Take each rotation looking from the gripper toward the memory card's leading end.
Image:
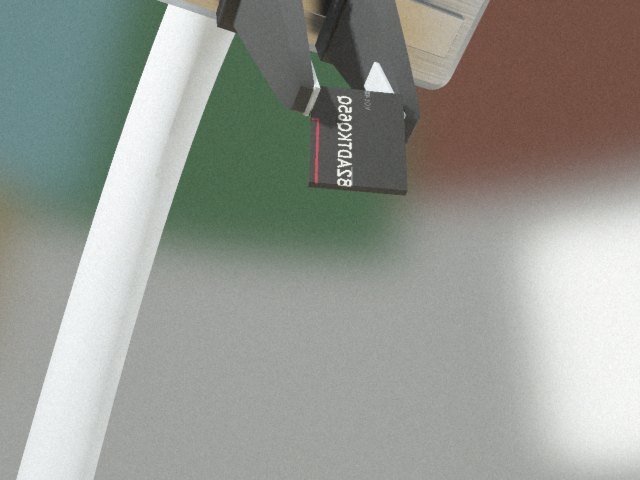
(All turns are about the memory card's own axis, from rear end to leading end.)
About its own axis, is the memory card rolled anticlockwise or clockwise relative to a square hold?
Clockwise

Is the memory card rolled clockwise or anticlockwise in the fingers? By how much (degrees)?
Clockwise, 16°
